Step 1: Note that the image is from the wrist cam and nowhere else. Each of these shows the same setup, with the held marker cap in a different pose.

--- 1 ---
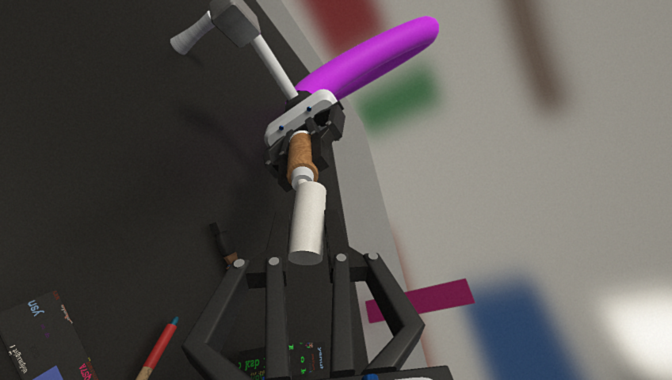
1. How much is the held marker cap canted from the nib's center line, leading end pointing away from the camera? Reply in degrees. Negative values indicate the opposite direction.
-18
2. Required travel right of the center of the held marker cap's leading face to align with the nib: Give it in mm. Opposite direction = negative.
-5.8
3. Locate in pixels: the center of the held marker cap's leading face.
(311, 190)
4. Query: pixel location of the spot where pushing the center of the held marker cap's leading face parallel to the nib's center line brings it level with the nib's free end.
(311, 187)

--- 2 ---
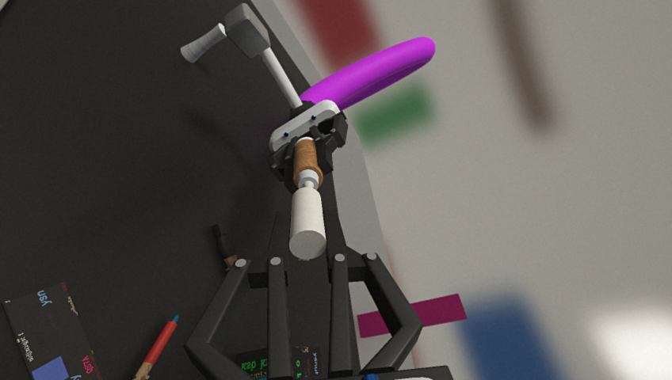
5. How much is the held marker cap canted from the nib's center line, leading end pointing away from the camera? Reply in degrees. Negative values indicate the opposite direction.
3
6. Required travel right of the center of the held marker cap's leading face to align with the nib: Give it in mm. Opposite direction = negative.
1.4
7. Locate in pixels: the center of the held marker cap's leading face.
(306, 199)
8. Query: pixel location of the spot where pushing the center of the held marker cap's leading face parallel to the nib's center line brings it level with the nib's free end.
(306, 192)

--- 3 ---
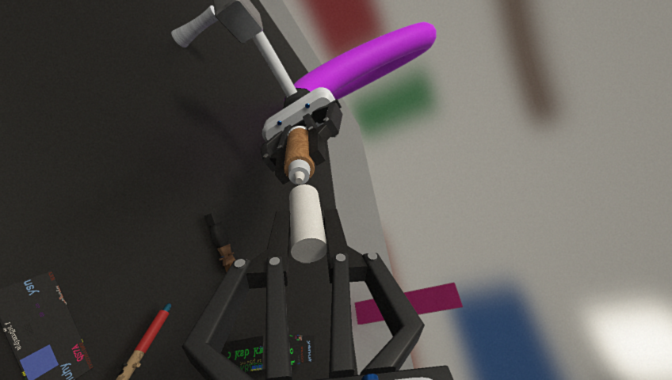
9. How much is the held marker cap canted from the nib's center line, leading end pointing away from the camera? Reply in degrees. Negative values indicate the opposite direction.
-3
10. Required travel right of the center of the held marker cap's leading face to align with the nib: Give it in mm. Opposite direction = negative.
-3.3
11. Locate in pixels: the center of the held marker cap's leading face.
(303, 196)
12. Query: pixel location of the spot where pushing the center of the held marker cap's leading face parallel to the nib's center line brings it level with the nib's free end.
(303, 187)
